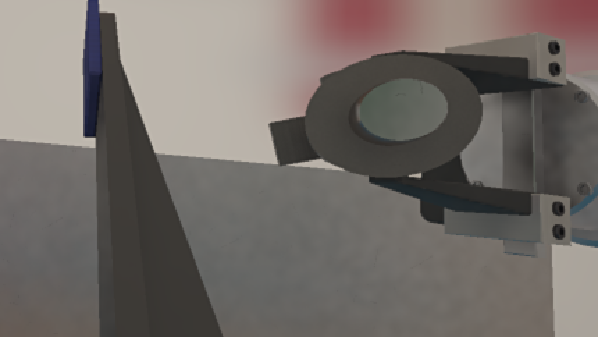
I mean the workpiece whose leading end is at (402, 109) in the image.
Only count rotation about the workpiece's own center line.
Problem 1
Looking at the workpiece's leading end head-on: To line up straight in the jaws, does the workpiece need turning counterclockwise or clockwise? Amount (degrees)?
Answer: Clockwise, 16 degrees
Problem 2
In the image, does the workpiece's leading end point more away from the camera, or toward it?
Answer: Toward
